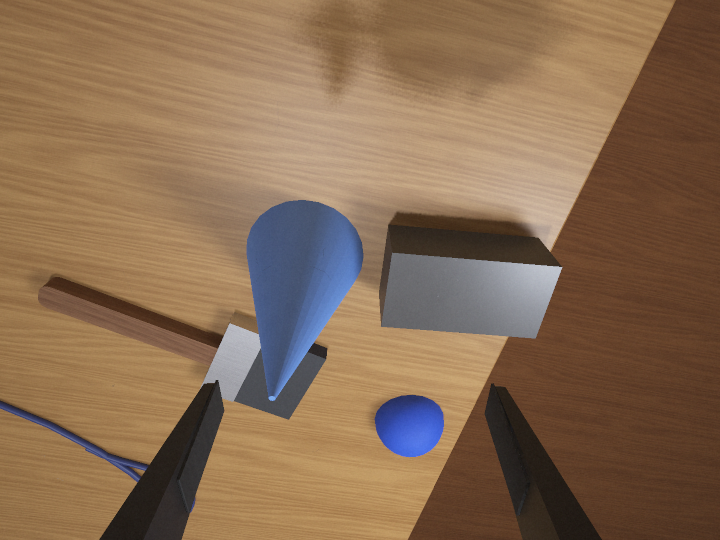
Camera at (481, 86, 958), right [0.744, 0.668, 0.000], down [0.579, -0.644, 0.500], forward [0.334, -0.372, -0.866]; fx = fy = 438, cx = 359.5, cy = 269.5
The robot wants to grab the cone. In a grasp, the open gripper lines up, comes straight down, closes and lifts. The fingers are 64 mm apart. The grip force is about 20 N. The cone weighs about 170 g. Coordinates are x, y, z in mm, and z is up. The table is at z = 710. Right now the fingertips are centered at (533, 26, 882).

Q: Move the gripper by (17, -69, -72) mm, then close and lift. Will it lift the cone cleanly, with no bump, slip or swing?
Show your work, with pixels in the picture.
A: Open fingertips: (212, 376) and (353, 378)
Their height above the table: 100 mm
Way in: clear.
The fingers overlap it by 11 mm from their tips.
They meet a corner or a slope.
That's too steep for friction to hold.
Answer: No
